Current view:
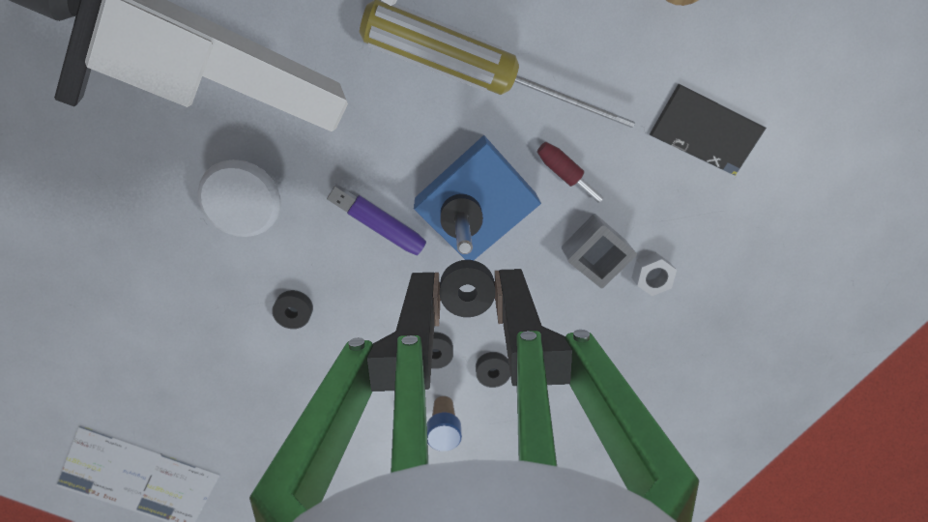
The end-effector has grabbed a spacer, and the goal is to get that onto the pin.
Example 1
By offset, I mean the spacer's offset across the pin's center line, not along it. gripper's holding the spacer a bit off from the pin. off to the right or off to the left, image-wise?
to the left
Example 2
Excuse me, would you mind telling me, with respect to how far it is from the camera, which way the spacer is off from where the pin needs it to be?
Too far from the camera
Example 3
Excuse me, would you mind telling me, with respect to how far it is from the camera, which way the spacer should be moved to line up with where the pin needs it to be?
Nearer the camera
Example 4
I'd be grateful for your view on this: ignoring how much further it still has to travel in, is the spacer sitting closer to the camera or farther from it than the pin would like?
farther
